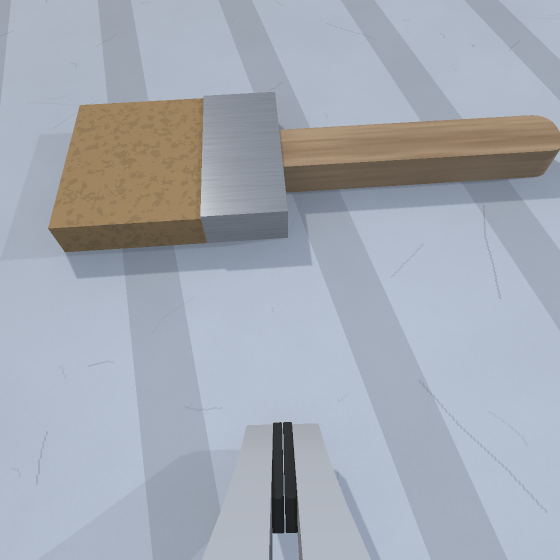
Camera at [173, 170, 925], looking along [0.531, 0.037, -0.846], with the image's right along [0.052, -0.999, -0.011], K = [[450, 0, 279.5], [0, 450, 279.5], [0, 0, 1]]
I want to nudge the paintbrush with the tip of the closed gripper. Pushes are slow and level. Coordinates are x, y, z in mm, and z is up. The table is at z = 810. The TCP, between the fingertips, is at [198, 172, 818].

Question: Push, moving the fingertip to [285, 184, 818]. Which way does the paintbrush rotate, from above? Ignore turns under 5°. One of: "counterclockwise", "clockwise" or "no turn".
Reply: no turn

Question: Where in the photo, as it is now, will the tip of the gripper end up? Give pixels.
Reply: [260, 167]

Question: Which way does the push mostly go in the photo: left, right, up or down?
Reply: up

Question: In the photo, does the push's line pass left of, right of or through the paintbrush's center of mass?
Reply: Through it

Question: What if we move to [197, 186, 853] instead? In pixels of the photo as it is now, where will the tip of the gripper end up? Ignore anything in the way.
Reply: [194, 385]

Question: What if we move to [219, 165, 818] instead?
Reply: [314, 354]
